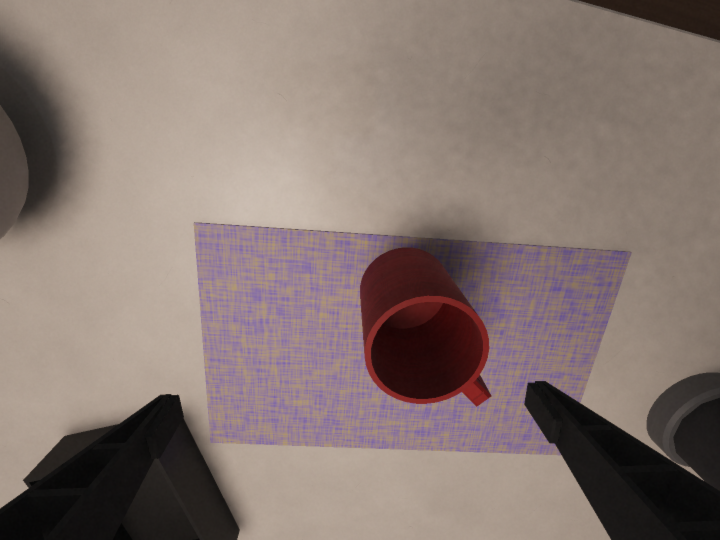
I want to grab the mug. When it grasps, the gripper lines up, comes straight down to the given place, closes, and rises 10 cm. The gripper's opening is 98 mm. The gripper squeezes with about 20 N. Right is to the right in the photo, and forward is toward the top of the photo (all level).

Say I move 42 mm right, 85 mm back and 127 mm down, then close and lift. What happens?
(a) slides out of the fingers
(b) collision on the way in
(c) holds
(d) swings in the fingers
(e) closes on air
c

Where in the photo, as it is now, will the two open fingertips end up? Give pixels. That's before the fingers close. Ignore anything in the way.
(342, 377) and (485, 372)

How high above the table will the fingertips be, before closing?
52 mm

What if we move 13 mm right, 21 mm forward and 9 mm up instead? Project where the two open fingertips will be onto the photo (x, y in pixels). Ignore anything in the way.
(208, 359) and (606, 346)

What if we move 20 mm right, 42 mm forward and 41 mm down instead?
(269, 224) and (546, 217)

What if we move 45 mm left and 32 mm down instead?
(92, 346) and (364, 337)
